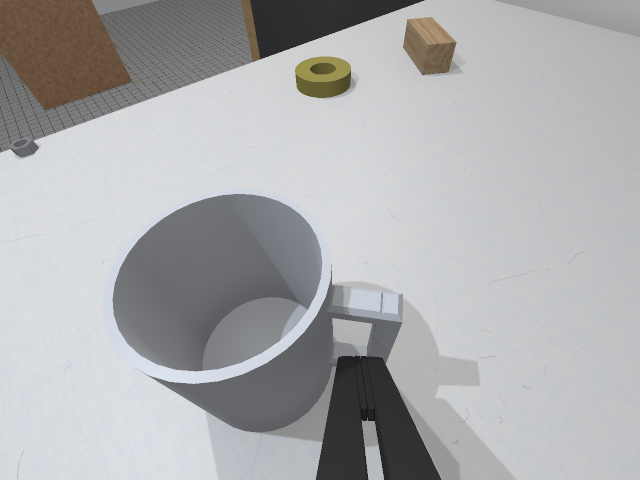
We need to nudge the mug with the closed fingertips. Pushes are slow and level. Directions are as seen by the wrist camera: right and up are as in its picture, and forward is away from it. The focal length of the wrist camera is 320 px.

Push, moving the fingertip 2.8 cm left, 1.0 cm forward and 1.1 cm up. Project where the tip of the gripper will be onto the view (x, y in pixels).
[293, 328]

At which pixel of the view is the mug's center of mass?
[263, 328]

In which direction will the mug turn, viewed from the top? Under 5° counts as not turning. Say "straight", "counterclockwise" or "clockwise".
straight
